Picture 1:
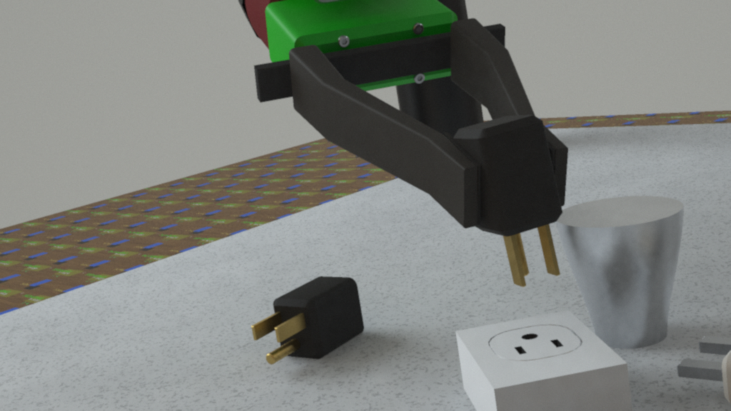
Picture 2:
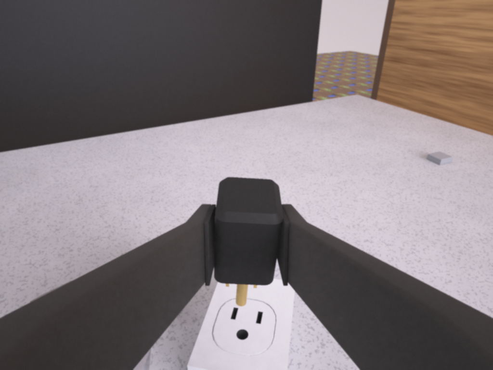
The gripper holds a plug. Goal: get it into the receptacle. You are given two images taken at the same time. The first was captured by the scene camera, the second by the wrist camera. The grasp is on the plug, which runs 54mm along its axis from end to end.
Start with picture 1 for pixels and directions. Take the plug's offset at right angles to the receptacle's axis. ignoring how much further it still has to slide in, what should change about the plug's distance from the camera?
make it closer
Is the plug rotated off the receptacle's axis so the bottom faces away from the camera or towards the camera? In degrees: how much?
Towards, 2.3 deg
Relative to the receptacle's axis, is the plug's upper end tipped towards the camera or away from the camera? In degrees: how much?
Away, 2.3 deg
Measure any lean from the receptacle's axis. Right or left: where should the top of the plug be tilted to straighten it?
right
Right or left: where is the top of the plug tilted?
left
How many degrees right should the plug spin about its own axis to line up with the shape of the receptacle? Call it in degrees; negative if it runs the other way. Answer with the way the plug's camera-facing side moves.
-11.2
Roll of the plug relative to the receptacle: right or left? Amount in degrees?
Right, 11.2 deg
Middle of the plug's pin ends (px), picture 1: [530, 277]
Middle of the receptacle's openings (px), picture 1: [534, 341]
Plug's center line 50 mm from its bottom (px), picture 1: [497, 134]
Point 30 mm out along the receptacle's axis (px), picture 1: [523, 257]
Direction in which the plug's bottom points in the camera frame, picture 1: [0.24, 0.96, 0.14]
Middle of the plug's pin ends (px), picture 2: [241, 291]
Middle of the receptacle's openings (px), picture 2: [244, 324]
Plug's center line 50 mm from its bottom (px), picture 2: [249, 202]
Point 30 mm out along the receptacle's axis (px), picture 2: [244, 278]
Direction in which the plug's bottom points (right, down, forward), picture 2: [-0.07, 0.83, 0.55]
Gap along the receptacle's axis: 22.5 mm
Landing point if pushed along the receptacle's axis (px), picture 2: [241, 324]
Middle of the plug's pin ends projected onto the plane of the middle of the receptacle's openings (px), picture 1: [538, 340]
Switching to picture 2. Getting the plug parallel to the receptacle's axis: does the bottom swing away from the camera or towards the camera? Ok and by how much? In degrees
Towards, 4.4 deg
